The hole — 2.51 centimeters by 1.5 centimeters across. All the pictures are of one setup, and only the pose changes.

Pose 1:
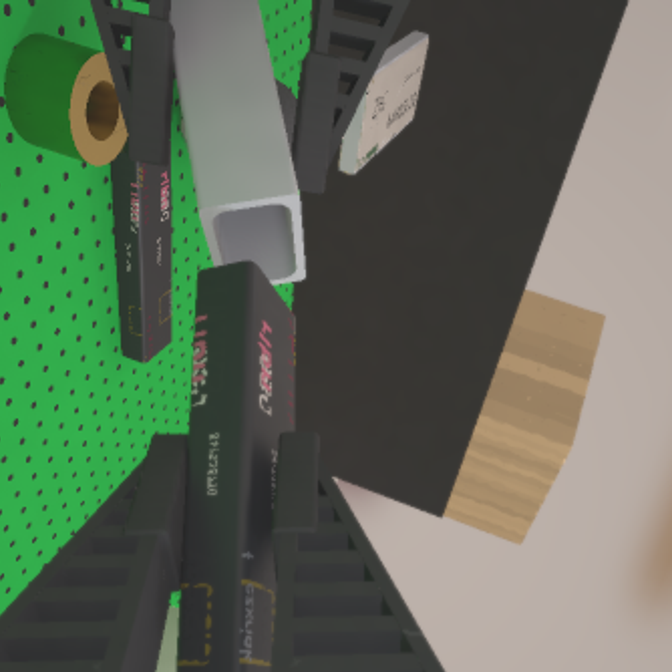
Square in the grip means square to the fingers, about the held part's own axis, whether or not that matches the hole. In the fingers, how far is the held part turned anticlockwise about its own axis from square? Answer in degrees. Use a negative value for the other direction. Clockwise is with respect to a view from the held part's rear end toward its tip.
18
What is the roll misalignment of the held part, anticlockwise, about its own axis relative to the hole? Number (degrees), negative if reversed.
18
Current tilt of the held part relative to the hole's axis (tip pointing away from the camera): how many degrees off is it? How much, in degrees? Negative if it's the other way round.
2
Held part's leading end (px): (248, 295)
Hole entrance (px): (257, 247)
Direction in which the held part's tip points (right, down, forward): [-0.02, -0.95, 0.30]

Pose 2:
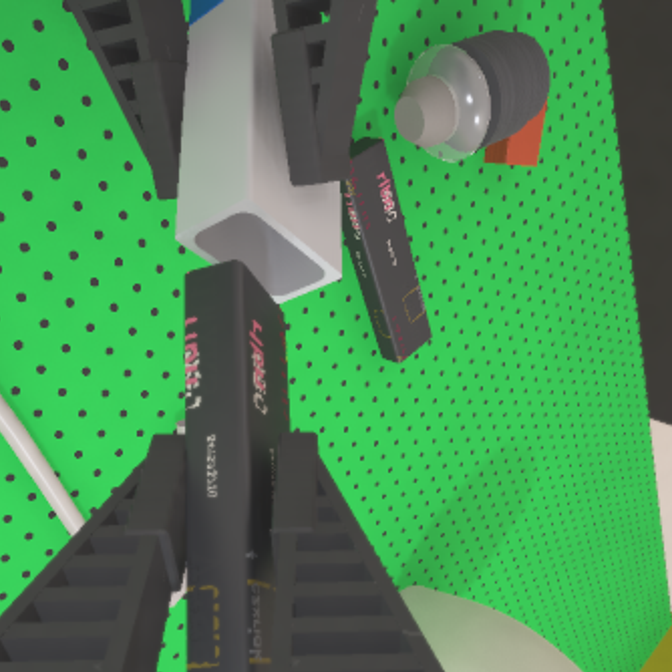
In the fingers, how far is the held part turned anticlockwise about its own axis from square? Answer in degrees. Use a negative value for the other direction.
18
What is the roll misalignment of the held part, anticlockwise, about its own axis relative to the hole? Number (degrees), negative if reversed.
-17
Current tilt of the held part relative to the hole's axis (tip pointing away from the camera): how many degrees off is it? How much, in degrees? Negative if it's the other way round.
0
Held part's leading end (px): (237, 294)
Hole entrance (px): (262, 258)
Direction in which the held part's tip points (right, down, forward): [-0.08, -0.95, 0.29]

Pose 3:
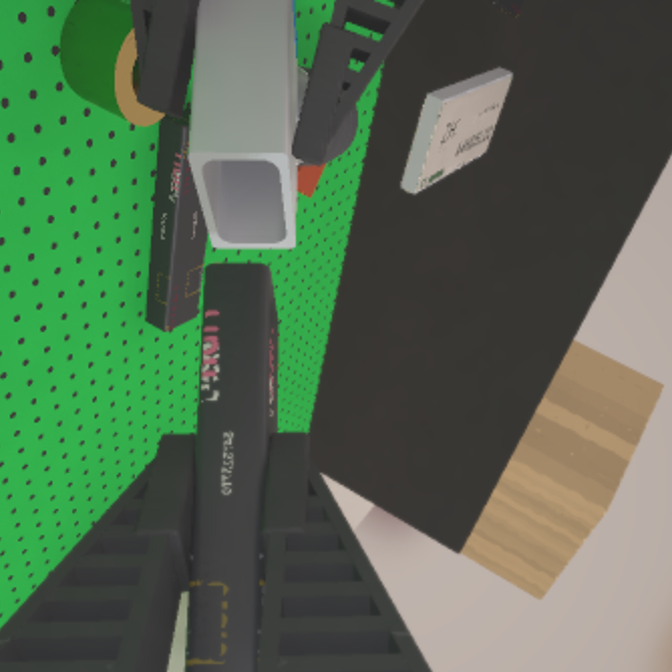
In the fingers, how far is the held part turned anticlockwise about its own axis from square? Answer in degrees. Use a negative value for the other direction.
0
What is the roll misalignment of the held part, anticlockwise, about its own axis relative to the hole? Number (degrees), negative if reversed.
0
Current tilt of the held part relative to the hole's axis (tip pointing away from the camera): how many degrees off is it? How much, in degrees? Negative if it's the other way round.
0
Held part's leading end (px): (244, 295)
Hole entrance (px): (246, 204)
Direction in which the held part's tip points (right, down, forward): [-0.02, -0.95, 0.30]

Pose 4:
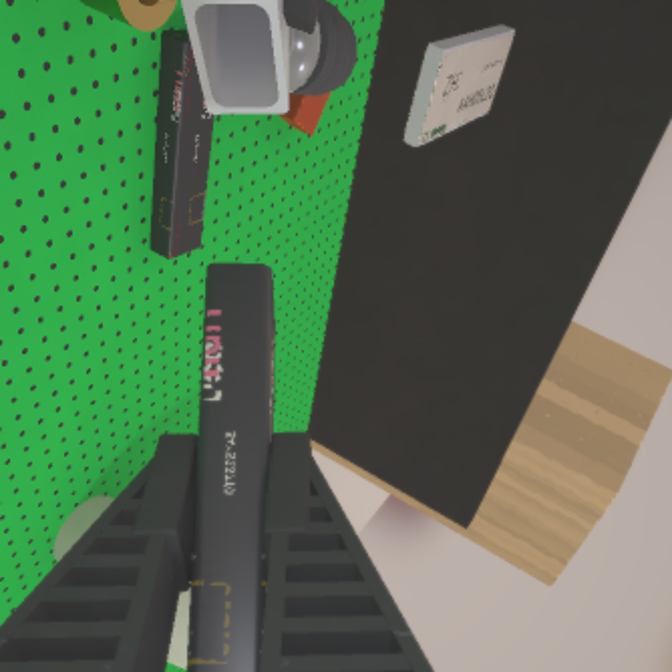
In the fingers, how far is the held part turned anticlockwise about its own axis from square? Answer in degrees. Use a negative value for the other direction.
-3
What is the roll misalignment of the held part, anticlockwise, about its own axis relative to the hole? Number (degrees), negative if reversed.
-4
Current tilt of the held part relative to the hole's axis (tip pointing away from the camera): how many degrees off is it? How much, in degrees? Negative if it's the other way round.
0
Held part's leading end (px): (243, 295)
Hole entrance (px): (239, 59)
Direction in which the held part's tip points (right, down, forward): [-0.02, -0.95, 0.30]

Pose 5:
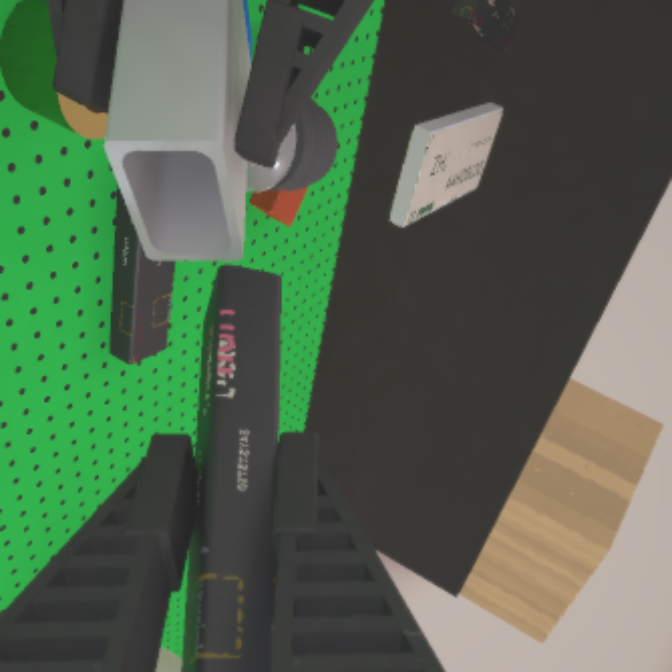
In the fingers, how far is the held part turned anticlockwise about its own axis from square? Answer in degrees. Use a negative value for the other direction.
-18
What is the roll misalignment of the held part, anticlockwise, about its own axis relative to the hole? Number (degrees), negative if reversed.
-18
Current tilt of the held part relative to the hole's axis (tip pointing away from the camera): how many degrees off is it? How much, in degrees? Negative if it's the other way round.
0
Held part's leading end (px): (240, 301)
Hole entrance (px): (180, 207)
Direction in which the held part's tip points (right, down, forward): [-0.02, -0.93, 0.36]
